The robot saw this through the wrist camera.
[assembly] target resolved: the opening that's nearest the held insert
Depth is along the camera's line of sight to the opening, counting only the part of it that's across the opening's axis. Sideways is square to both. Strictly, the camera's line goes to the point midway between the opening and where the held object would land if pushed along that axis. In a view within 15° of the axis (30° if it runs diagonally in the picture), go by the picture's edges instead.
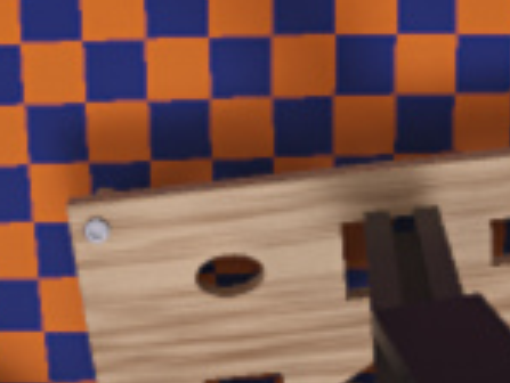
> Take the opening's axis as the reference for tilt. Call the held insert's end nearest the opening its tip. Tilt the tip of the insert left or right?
Left

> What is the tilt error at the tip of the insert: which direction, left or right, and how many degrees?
Right, 7°

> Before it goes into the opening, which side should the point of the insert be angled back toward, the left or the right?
It should be angled back toward the left.

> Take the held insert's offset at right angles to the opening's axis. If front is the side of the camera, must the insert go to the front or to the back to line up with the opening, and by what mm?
To the back, 2 mm.

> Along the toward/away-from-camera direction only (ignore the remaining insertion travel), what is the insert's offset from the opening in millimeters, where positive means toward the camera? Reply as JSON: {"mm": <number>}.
{"mm": 2}

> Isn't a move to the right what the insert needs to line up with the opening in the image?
No
